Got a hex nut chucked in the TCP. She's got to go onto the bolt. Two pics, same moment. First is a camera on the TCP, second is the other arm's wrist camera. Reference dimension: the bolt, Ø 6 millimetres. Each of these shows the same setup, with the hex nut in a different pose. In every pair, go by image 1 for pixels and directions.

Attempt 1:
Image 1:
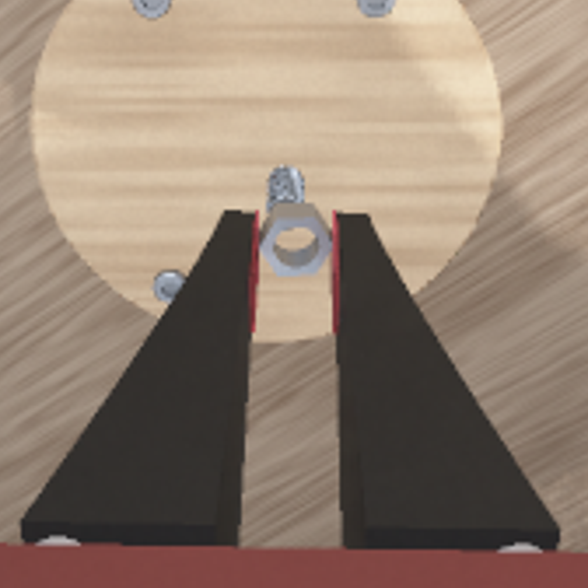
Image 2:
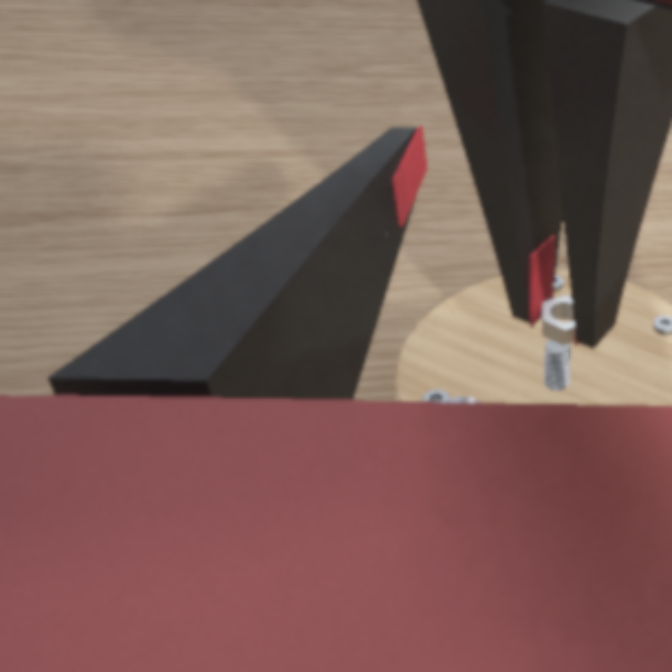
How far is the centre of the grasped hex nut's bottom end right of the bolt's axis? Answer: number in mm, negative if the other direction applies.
+1.3
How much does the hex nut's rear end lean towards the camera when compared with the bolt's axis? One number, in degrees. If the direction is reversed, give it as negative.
0
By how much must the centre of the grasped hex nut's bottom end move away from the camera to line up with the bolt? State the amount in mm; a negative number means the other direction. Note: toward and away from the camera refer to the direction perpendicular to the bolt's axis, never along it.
0.0

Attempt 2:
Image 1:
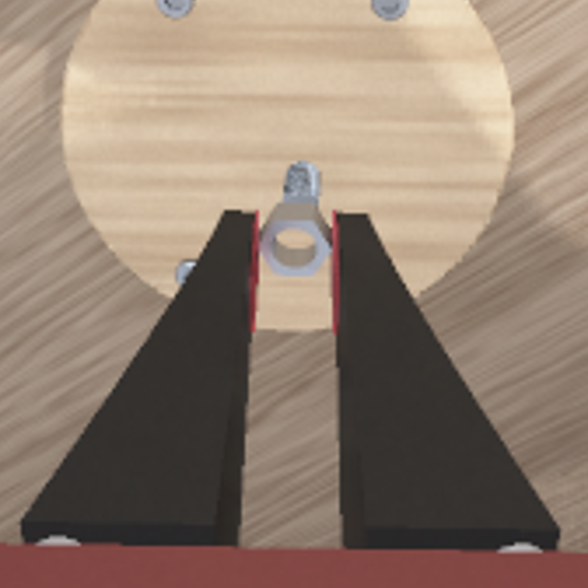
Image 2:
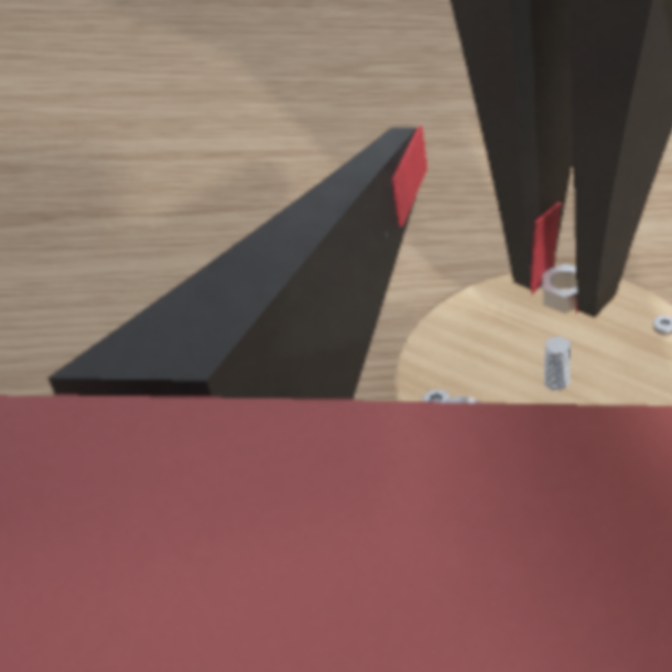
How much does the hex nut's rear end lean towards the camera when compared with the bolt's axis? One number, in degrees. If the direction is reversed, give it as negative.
-3
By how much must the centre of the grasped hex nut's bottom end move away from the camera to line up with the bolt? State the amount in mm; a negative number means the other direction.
+2.5
